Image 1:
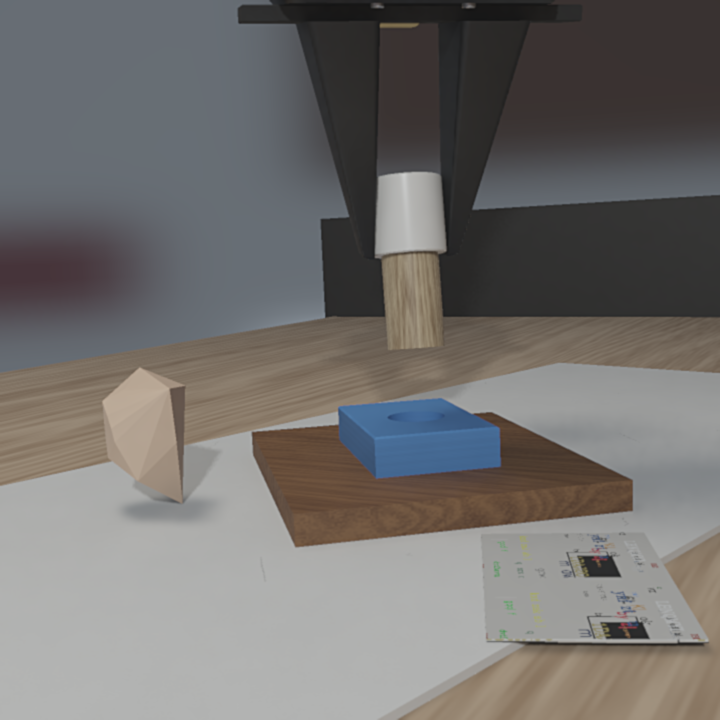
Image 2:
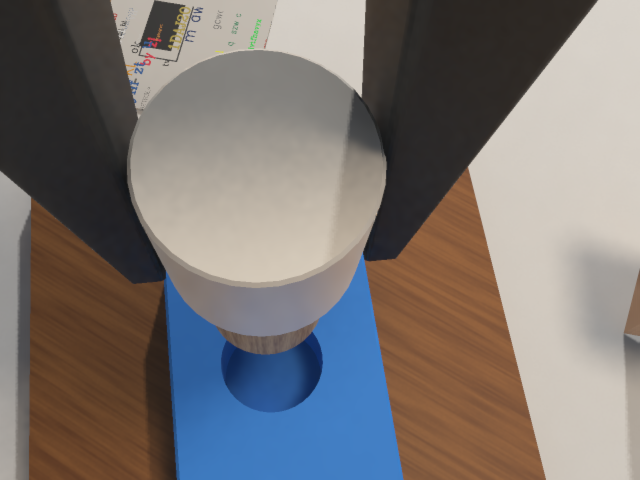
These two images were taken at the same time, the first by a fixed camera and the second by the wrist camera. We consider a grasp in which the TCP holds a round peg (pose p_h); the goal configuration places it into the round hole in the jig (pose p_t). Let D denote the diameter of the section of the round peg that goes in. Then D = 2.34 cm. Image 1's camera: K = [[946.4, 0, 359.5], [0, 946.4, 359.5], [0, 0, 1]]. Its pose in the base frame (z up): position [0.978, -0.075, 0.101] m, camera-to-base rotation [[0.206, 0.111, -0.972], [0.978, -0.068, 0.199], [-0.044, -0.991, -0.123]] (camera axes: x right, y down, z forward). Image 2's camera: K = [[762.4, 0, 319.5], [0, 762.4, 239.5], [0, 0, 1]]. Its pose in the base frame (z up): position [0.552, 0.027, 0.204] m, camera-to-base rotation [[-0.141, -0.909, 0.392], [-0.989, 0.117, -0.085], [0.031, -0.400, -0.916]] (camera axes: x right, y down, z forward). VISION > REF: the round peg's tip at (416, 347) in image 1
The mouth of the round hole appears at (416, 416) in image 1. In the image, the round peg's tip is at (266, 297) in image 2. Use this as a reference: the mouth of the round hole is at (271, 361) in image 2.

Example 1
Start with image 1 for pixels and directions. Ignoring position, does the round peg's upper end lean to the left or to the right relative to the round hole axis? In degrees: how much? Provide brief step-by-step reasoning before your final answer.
Leading end at (416, 347)
50 mm back along its center line: (407, 226)
If it were straight, that would be at (411, 225)
The difference has a component of 4.3 px to the left
At about 2.46 px/mm, that's 4.3 / 2.46 = 1.7 mm
Its upper end leans asin(1.7 / 50) = 2° that way, so its leading end points to the right
Answer: 2° left
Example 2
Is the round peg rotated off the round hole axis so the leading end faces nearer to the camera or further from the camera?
Nearer
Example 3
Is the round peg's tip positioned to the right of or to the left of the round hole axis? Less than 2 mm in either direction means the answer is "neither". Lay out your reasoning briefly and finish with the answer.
Leading end at (416, 347), round hole at (416, 416)
Gap along the axis ≈ 29.7 mm
Pushed straight in, it lands at (419, 418)
Its miss has a component of 2.8 px to the right
Scale that way ≈ 2.39 px/mm
Offset = 2.8 / 2.39 = 1.2 mm
Answer: neither
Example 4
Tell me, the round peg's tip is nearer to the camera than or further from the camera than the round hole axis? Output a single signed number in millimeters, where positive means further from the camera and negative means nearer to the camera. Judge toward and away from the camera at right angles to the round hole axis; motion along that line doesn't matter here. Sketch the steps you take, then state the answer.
Image 1: leading end at (416, 347), round hole at (416, 416)
Image 2: leading end at (266, 297), round hole at (271, 361)
Let g be the gap along the axis, d the offset away from image 1's camera, and s the offset to the right in image 1
s ≈ 1.2 mm
In image 1 it looks 28.2 mm out along the axis: 0.98 g + 0.18 d = 28.2
In image 2 it looks 12.9 mm out along the axis: 0.25 g - 0.94 d + 0.24 s = 12.9
Solving: g = 29.8 mm, d = -5.5 mm
Answer: -5.5
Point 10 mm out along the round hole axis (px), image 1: (415, 392)
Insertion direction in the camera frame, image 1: [0.04, 0.99, 0.12]
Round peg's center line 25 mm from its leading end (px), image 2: (264, 263)
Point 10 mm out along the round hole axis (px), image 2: (270, 349)
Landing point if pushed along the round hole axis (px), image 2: (270, 338)
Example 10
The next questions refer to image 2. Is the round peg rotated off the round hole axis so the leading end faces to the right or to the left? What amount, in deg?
1° left
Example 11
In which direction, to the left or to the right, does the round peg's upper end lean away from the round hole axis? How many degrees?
1° right
